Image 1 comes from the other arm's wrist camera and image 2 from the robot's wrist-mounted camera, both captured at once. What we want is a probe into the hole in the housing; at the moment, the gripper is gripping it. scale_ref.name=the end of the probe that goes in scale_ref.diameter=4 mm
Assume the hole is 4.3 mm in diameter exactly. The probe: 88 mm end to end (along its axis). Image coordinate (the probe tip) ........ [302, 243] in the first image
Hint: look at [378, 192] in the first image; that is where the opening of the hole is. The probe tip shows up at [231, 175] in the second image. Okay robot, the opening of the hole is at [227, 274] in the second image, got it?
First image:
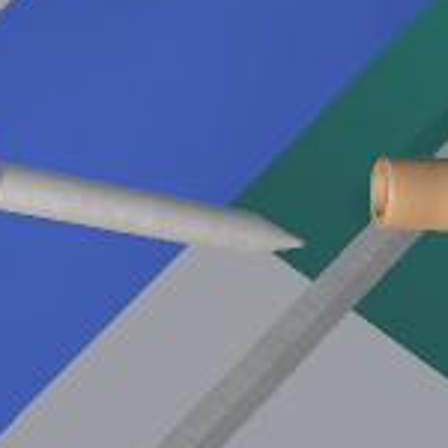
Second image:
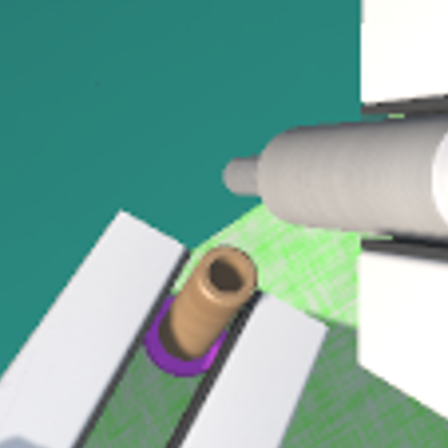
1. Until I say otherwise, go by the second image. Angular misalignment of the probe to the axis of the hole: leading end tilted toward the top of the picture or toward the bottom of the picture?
up
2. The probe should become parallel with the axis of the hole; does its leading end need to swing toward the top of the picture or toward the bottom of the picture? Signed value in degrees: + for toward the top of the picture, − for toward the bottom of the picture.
-20.4
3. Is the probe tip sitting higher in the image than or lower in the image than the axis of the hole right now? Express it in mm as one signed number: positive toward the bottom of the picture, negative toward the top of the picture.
-9.4
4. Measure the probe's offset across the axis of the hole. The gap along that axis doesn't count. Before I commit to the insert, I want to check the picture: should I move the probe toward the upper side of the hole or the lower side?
Move it toward the lower side in the picture.
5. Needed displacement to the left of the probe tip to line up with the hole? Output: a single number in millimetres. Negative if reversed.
-0.8
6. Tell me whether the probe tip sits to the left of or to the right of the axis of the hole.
left
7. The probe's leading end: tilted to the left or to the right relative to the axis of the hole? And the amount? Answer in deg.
0.4° left
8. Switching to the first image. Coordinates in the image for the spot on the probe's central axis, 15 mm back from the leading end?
[162, 216]
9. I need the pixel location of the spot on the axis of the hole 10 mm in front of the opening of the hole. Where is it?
[272, 190]
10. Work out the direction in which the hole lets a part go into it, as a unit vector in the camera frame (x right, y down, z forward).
[0.95, 0.03, 0.31]
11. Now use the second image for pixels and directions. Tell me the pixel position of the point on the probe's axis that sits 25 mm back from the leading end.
[284, 176]
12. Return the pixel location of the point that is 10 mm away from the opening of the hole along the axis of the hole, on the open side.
[248, 245]
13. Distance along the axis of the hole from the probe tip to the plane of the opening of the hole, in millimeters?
5.2 mm
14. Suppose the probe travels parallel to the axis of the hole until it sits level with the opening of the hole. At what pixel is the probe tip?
[221, 191]
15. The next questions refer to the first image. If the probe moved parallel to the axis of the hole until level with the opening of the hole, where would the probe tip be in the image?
[354, 244]
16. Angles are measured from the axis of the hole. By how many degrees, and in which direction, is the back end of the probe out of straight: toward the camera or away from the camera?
18.3°, toward the camera
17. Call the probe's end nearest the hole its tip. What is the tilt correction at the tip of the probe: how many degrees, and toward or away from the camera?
18.3° toward the camera
